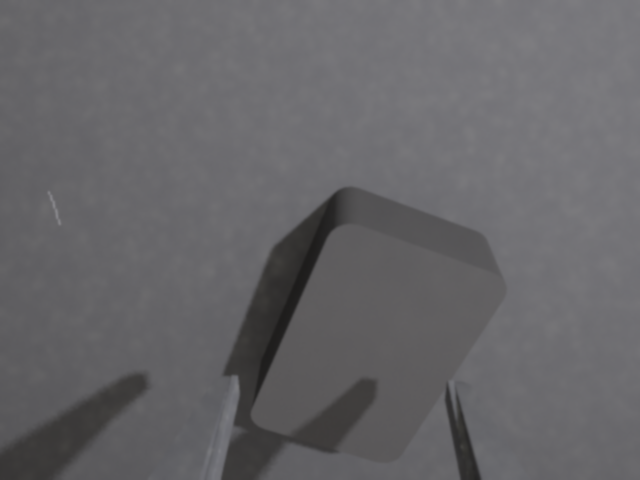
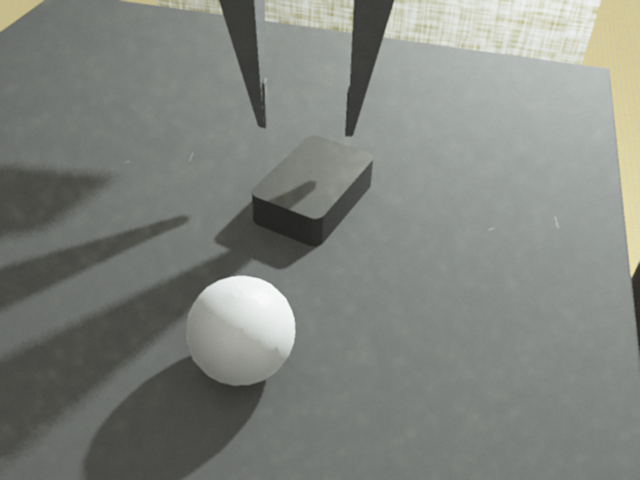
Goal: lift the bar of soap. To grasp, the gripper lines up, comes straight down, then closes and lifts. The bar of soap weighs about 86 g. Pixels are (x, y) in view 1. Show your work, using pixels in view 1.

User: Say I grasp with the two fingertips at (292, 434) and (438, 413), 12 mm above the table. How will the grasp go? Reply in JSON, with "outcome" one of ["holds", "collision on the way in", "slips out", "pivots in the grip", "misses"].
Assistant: Way in: clear.
The fingers overlap it by 12 mm from their tips.
They meet a corner or a slope.
That's too steep for friction to hold.
Answer: {"outcome": "slips out"}
